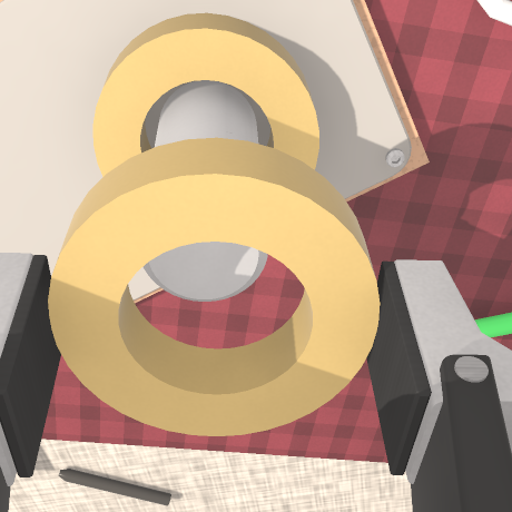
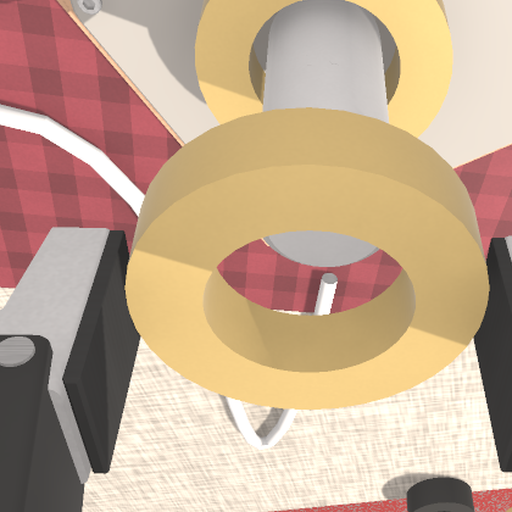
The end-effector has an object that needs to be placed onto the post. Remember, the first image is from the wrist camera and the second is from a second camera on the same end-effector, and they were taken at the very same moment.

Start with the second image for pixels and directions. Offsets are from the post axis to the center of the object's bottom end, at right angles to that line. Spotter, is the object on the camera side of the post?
Yes
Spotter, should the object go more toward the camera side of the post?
No
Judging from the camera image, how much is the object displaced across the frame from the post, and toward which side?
3 mm toward the left
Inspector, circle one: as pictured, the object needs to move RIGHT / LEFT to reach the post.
Right
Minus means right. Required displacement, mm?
-3 mm
